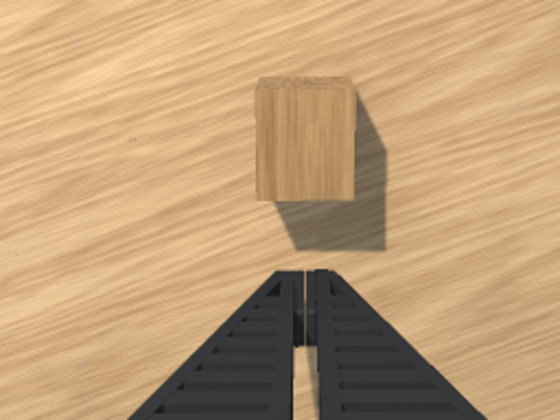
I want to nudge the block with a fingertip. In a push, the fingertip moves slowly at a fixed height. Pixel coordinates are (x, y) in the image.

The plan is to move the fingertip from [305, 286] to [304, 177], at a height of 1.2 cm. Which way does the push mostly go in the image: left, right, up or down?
up

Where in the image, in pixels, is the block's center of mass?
[305, 135]

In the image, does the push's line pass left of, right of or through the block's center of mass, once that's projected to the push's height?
Through it

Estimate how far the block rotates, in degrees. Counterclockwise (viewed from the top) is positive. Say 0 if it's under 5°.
0
